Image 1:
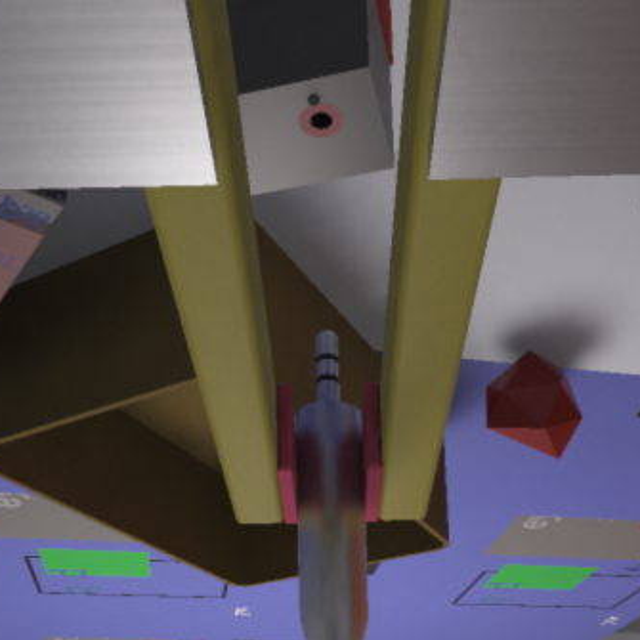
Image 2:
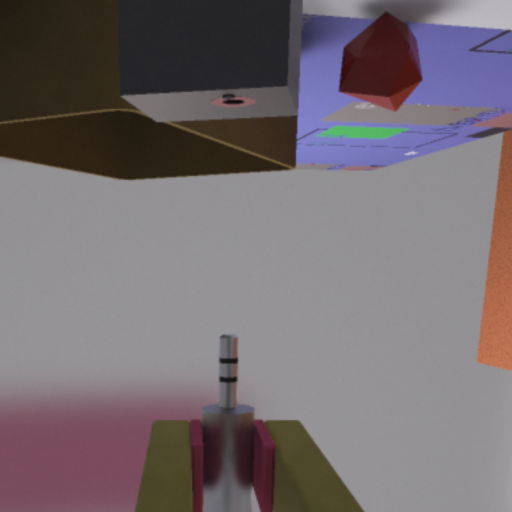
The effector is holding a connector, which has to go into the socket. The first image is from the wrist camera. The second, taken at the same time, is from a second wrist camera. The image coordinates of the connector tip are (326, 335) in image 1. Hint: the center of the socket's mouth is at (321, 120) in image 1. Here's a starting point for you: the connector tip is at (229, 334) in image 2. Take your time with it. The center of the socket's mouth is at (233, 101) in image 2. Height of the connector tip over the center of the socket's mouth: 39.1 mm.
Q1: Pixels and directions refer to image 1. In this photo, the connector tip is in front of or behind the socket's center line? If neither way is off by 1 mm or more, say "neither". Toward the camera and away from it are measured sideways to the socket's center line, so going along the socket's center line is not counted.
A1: neither
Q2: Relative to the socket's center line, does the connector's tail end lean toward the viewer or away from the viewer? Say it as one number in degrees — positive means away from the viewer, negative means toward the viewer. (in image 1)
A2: 0
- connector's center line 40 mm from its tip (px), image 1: (333, 577)
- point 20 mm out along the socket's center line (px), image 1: (323, 227)
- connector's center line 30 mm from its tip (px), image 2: (226, 488)
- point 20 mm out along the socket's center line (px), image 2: (231, 225)
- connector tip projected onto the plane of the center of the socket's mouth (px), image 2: (233, 101)
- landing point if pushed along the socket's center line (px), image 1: (320, 120)
